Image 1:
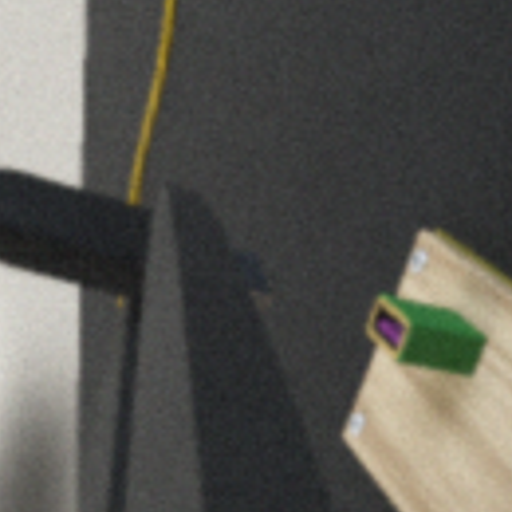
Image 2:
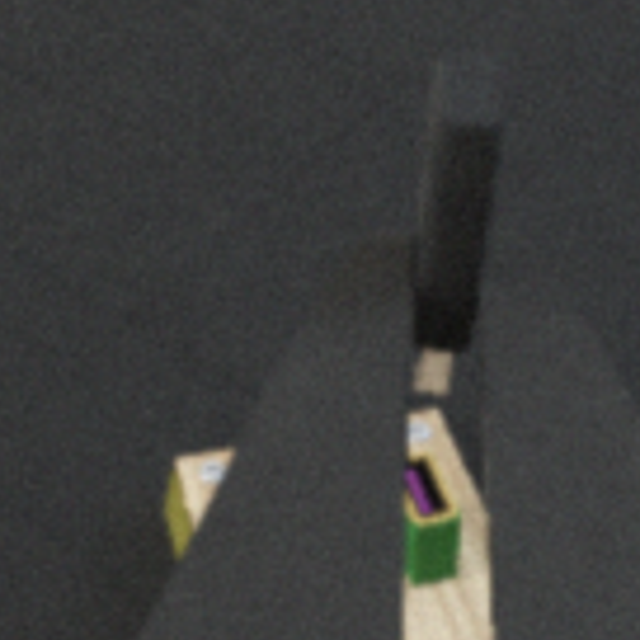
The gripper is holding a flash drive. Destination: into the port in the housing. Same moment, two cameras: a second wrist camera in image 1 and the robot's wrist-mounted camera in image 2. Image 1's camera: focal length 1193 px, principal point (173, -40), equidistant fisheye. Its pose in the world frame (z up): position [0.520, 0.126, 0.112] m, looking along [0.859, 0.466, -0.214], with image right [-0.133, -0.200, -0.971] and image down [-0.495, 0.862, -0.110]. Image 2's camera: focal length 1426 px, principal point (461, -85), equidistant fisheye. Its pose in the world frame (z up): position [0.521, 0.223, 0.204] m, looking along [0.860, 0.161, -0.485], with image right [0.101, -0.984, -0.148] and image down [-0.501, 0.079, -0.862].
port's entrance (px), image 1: (388, 327)
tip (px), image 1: (260, 285)
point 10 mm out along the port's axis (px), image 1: (339, 316)
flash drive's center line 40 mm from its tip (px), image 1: (47, 226)
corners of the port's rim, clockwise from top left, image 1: (380, 301), (406, 326), (396, 353), (370, 327)
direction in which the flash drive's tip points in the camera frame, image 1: [0.89, 0.33, 0.31]
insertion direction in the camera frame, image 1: [0.93, 0.30, 0.22]
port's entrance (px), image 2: (423, 487)
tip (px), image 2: (432, 363)
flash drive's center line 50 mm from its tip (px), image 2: (468, 101)
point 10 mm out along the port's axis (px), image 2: (424, 445)
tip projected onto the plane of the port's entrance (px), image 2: (429, 474)
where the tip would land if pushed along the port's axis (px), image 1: (386, 313)
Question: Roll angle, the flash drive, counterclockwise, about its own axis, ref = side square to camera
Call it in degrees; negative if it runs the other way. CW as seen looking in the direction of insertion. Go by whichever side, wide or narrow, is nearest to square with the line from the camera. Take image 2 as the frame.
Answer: +5
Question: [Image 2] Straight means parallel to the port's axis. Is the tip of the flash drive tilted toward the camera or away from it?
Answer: away
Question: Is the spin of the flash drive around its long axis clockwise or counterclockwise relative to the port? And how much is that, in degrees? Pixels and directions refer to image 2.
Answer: clockwise, 18 deg
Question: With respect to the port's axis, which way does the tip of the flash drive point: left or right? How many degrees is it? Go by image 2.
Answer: left, 4 deg
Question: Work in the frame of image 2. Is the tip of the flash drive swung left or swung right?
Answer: It's swung left.
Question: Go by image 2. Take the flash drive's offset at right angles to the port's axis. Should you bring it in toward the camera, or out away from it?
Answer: In toward the camera
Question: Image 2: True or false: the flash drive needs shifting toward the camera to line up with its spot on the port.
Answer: True
